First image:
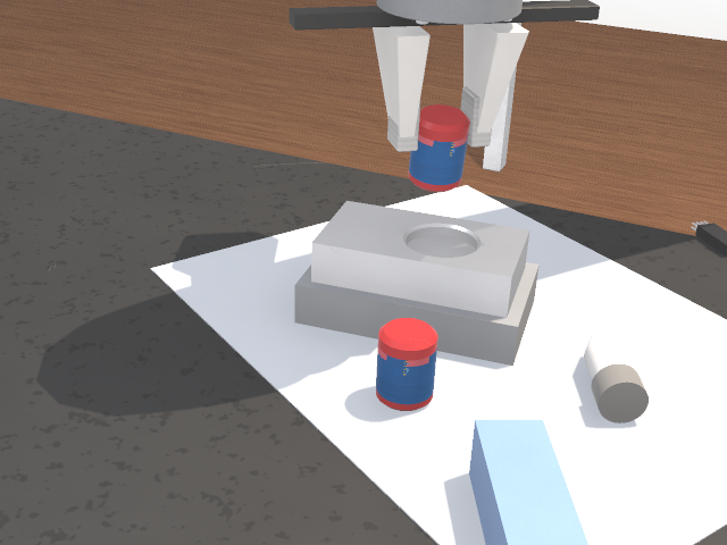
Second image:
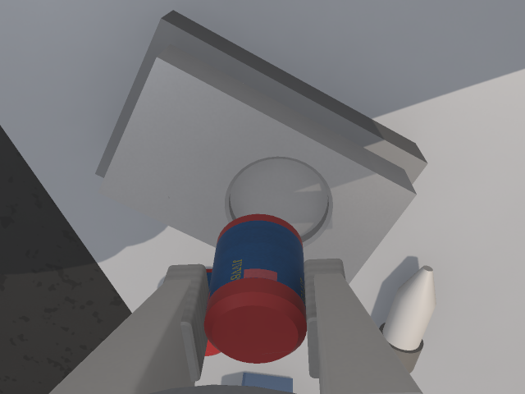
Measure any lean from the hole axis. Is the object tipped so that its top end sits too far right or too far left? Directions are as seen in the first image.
right

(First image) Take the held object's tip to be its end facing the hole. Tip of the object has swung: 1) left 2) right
1

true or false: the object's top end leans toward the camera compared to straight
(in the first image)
true

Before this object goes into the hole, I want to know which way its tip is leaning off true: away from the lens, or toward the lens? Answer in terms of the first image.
Away from the lens

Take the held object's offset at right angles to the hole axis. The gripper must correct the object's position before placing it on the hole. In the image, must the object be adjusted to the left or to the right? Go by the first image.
To the right

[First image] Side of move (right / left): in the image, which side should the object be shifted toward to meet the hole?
Right

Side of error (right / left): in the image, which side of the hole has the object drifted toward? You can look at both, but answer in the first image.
Left

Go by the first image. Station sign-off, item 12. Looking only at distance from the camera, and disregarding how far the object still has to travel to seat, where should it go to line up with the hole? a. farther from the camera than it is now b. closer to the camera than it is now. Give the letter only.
b
